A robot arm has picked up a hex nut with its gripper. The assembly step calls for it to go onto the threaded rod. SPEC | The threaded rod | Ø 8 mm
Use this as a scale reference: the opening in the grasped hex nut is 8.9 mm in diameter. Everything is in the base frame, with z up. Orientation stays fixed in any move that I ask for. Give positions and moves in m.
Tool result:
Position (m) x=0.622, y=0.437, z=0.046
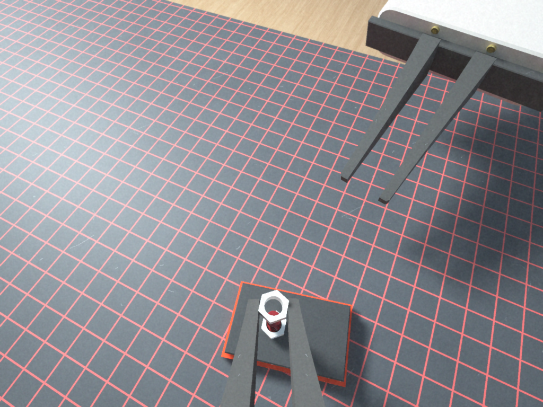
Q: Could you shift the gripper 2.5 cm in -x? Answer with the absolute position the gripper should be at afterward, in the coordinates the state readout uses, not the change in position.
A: x=0.597, y=0.437, z=0.046
